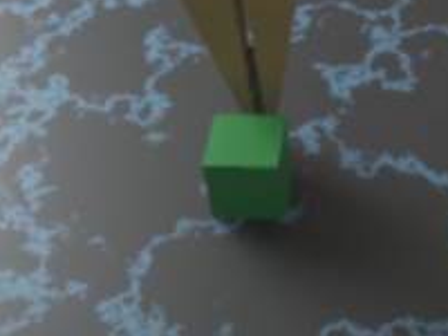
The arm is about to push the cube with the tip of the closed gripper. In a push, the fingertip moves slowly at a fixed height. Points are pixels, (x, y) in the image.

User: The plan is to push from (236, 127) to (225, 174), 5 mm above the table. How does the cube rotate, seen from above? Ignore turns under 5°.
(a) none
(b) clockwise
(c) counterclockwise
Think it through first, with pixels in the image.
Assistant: In the image, it goes mostly down.
The center of mass is at (249, 166). Projected to the push's height, it's at (252, 182).
The push's line passes left of the center of mass.
Pushing down, left of the center of mass, turns it counterclockwise.
Answer: c
